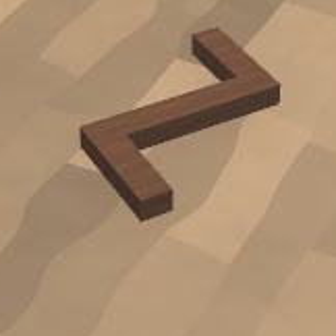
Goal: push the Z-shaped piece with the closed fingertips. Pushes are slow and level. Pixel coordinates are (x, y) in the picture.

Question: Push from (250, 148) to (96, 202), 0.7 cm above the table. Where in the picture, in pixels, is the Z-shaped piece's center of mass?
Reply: (183, 114)

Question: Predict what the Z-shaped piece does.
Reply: It slides, and turns clockwise by about 20° (seen from above).
